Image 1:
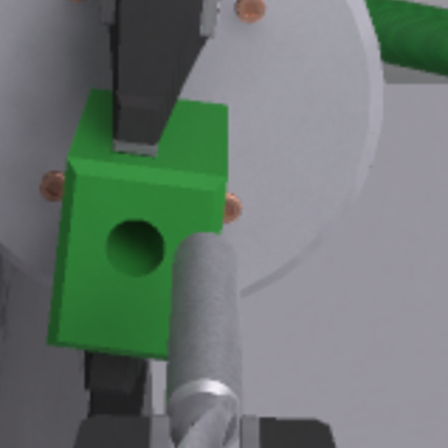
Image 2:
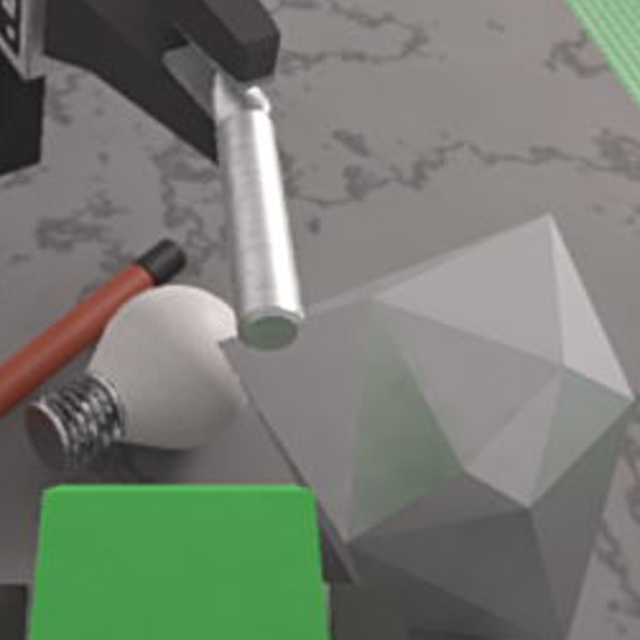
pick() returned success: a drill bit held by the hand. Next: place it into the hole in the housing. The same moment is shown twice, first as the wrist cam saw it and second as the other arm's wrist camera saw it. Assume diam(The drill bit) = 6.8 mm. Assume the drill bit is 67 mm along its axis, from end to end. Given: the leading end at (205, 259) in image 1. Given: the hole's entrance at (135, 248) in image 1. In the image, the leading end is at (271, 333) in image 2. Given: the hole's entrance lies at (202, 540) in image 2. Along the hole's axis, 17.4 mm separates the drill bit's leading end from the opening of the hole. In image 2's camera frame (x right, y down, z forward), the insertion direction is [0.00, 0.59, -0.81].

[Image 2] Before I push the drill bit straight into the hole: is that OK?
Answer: Not yet. Tilt the drill bit's rear end 2.7° right, pivoting on its leading end. Shift the drill bit 7.3 mm left and 7.4 mm farther from the camera. Then slide it straight in.
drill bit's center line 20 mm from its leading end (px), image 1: (204, 359)
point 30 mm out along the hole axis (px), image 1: (114, 371)
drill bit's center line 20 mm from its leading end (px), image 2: (252, 188)
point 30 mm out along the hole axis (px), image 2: (198, 289)
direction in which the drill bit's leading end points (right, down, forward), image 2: [0.05, 0.61, -0.79]
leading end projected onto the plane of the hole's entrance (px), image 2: (282, 490)
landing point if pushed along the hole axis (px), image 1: (207, 199)
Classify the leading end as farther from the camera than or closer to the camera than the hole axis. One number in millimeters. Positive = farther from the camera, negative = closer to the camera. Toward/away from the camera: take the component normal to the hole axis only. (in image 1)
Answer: -6.9
